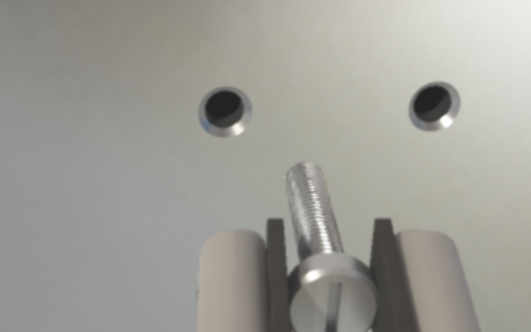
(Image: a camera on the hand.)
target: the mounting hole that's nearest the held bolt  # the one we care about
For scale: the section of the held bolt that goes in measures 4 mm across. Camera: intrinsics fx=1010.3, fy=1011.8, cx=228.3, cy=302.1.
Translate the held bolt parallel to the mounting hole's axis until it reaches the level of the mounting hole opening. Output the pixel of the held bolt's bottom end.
(263, 78)
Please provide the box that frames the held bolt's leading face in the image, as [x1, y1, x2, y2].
[284, 160, 323, 195]
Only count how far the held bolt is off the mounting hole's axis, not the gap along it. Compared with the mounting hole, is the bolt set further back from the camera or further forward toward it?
Further forward
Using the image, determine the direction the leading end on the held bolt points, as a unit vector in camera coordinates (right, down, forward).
[-0.03, -0.54, 0.84]
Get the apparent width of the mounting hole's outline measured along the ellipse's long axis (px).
41
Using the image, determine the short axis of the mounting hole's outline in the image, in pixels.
37
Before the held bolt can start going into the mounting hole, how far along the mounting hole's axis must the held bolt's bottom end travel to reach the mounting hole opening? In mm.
27 mm
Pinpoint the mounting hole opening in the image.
(225, 112)
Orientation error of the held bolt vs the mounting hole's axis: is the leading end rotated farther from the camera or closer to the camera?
farther
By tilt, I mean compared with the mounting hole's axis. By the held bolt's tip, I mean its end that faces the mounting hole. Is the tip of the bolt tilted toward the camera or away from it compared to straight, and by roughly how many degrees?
Away from the camera, 3°
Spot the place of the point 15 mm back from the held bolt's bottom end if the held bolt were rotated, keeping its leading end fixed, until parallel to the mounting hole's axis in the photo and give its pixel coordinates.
(336, 257)
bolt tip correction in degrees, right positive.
-5
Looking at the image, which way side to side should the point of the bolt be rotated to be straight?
Left
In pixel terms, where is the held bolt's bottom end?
(304, 178)
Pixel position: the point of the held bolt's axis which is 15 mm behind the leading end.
(321, 255)
